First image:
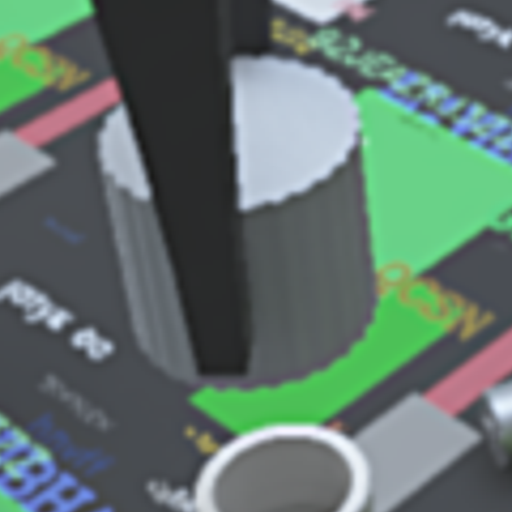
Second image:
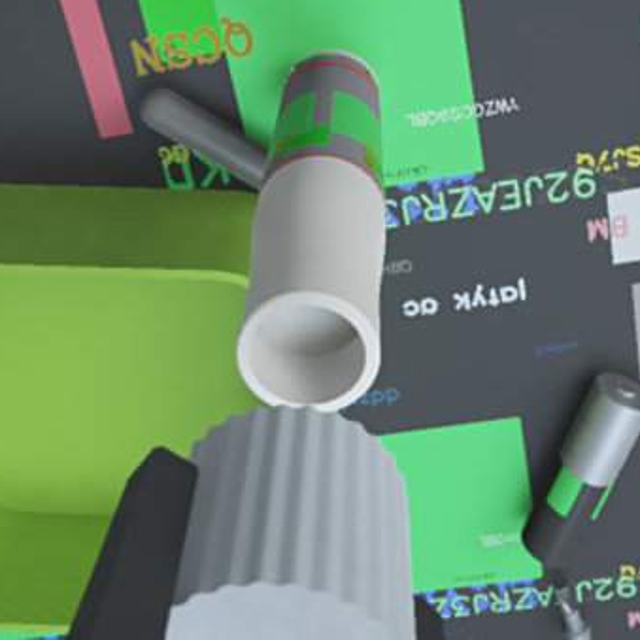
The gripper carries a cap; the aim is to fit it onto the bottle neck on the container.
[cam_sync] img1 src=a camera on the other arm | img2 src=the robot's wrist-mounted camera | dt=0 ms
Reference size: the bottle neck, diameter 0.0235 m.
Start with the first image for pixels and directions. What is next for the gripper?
It's lined up and straight, so push it straight on.
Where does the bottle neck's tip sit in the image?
(283, 485)
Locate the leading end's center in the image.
(258, 308)
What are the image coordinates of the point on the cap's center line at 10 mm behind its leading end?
(248, 247)
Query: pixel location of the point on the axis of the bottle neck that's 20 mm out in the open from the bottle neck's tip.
(266, 377)
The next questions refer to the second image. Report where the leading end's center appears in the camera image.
(290, 499)
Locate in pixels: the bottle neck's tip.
(307, 356)
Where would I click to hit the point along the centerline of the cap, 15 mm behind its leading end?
(282, 591)
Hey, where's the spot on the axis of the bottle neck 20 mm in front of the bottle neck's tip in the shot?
(299, 437)
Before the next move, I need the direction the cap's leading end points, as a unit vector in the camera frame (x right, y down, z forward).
[0.03, -0.37, 0.93]
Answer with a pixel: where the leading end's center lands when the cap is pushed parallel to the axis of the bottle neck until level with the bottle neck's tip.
(304, 357)
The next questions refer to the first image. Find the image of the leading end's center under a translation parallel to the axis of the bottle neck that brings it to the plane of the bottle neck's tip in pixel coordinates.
(286, 486)
